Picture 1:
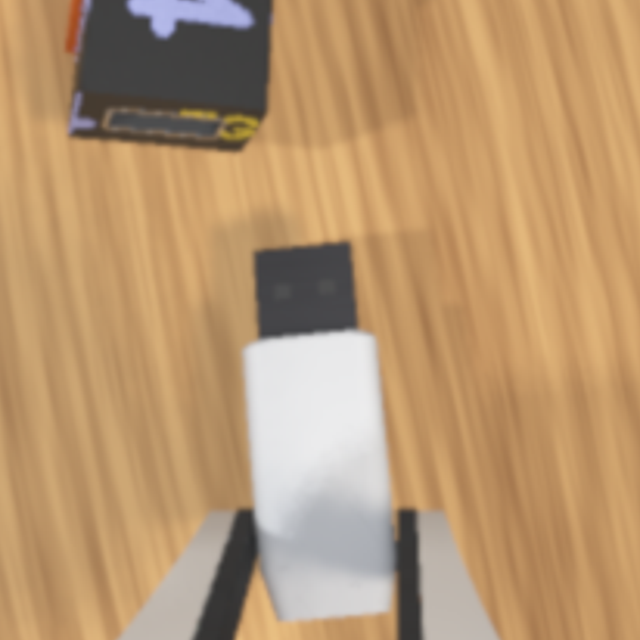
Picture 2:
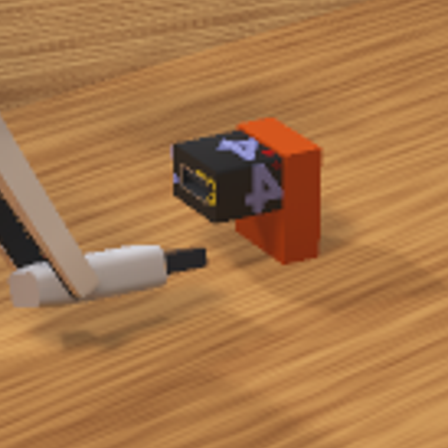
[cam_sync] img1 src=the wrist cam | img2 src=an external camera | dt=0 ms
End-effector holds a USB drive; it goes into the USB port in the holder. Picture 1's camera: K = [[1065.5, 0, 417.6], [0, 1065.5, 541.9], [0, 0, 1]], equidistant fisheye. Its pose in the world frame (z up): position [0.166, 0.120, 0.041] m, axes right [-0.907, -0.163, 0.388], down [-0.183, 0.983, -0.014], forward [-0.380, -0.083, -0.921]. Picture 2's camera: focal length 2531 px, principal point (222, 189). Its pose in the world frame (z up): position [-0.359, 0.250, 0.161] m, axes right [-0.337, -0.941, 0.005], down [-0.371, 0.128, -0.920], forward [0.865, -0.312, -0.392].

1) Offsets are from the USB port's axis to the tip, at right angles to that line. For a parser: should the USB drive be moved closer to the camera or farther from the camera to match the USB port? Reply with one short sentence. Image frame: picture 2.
It should be moved farther from the camera.
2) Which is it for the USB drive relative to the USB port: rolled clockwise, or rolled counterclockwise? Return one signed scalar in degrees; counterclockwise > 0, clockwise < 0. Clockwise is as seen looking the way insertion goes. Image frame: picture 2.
21.6
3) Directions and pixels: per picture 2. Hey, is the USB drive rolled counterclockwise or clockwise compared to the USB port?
Counterclockwise
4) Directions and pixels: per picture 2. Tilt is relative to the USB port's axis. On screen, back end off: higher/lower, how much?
Higher, 1.9°
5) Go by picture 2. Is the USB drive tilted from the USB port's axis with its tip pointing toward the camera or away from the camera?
Away
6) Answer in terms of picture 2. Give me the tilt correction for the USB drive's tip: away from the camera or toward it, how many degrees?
Toward the camera, 5.8°
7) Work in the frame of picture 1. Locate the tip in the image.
(302, 250)
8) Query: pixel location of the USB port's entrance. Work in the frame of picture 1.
(164, 123)
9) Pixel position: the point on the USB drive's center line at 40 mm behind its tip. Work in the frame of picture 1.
(330, 578)
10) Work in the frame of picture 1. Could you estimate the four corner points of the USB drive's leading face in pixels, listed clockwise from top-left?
(251, 249), (351, 239), (352, 251), (256, 261)
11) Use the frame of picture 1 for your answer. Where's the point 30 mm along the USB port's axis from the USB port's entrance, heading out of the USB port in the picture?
(150, 384)
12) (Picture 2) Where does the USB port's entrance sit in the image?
(194, 183)
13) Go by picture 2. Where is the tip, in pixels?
(193, 257)
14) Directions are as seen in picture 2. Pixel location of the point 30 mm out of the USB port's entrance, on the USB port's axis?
(79, 208)
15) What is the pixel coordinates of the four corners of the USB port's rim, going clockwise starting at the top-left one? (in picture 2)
(181, 164), (207, 182), (207, 203), (181, 184)
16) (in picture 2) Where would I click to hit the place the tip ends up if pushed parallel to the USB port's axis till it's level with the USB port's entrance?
(234, 247)
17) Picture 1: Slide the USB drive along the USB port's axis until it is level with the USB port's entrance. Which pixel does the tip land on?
(305, 167)
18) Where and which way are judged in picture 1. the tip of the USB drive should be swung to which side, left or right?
right
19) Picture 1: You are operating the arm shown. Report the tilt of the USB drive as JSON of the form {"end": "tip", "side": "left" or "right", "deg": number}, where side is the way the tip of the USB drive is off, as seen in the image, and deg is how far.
{"end": "tip", "side": "left", "deg": 5.2}
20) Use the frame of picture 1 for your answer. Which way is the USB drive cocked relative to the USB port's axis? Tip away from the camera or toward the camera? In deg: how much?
Away, 3.2°
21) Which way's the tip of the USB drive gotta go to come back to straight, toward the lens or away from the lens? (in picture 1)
Toward
